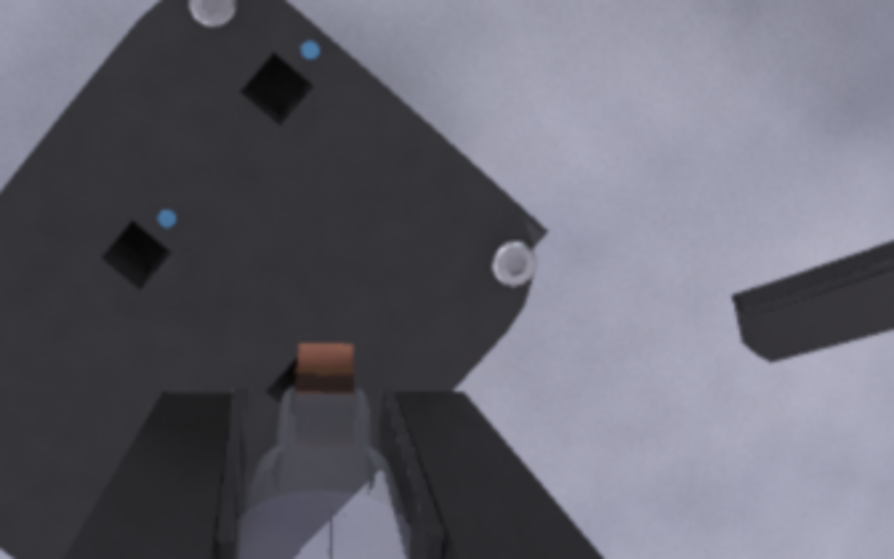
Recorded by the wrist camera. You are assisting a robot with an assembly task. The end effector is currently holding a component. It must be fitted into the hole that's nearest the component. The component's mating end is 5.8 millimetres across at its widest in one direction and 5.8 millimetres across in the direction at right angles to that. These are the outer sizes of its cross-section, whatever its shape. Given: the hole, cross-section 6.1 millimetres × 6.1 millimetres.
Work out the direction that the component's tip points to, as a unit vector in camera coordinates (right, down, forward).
[0.05, -0.20, 0.98]
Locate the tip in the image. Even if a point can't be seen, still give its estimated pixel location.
(325, 367)
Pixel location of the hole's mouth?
(300, 389)
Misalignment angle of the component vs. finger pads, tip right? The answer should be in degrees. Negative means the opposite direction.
2.9
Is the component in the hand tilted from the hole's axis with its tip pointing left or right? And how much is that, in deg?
right, 2.6°
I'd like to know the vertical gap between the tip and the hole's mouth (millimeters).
9 mm
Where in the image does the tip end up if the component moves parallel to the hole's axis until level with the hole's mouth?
(322, 343)
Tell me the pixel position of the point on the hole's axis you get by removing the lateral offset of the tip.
(302, 416)
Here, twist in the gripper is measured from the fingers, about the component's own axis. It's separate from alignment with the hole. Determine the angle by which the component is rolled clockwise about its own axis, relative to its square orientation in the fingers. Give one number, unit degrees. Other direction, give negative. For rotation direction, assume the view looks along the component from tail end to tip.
-0.1
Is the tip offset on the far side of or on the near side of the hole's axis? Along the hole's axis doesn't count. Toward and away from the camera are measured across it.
near side
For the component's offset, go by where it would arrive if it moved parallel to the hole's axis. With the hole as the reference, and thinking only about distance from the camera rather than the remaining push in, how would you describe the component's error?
Closer to the camera than the target
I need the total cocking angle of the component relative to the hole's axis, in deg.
2.6°
